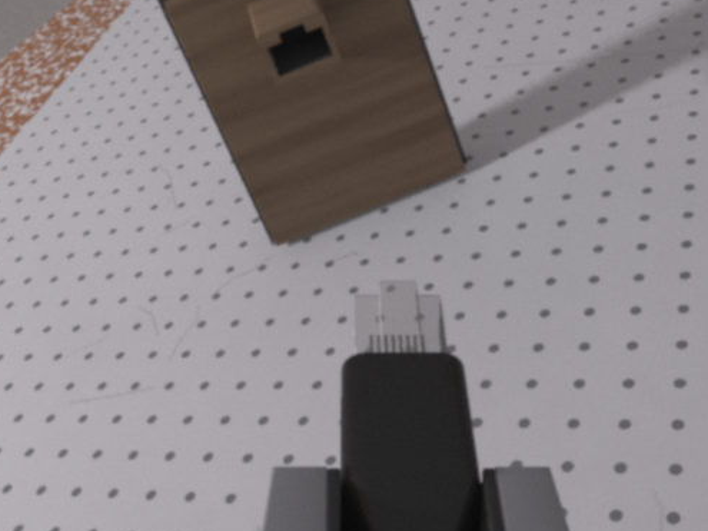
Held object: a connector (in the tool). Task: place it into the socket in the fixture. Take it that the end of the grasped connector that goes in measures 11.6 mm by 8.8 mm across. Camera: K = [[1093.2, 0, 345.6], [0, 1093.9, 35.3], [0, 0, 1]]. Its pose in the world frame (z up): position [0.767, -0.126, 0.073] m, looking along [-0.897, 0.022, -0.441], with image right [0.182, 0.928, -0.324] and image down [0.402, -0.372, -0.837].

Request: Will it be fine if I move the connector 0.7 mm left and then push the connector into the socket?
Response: No. Swing the connector's rear end 10.0° right and 3.3° away from the camera, pivoting on its tip. Roll it 19.3° counterclockwise, as seen from its rear end. Then make that move, and slide it straight in.
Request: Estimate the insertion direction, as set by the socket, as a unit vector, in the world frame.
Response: [-1.00, 0.00, 0.00]
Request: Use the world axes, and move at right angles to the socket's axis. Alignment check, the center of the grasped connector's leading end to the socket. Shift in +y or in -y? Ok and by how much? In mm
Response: 0.7 mm -y
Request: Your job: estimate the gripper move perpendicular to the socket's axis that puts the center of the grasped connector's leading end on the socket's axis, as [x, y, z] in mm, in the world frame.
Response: [0.0, -0.7, -0.1]
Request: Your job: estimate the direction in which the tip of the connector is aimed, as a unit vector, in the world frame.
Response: [-0.98, 0.17, -0.07]
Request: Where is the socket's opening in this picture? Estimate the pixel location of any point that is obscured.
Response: [300, 51]
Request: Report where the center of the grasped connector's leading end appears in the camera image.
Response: [396, 313]
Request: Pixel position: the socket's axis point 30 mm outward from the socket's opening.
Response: [323, 119]
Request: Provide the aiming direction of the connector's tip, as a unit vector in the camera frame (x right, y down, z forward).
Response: [0.00, -0.40, 0.91]
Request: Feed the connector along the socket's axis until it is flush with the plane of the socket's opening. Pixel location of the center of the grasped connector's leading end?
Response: [303, 50]
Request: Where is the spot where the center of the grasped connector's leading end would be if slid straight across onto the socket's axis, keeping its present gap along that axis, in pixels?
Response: [392, 316]
